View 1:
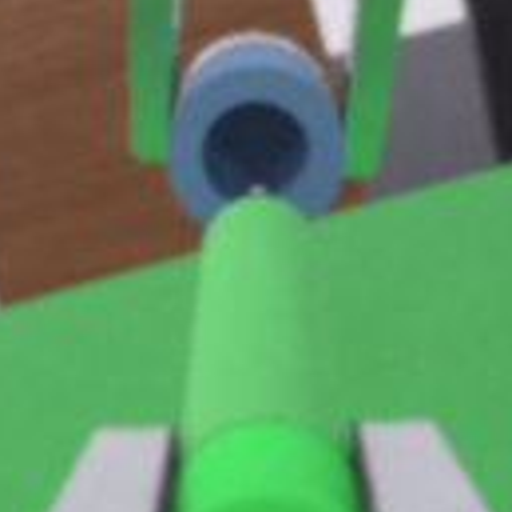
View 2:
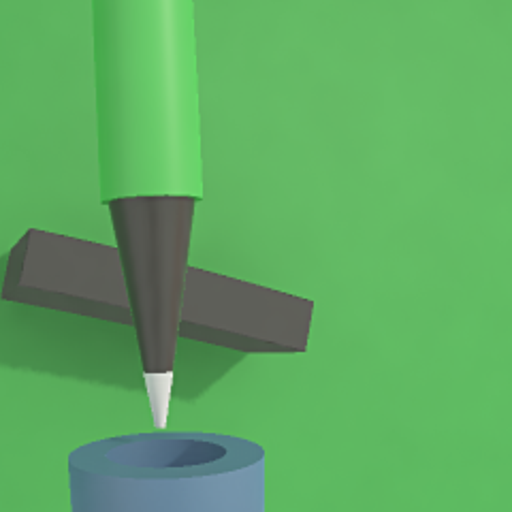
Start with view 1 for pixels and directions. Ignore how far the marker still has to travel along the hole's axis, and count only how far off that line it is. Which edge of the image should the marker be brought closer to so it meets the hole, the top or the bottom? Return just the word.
top
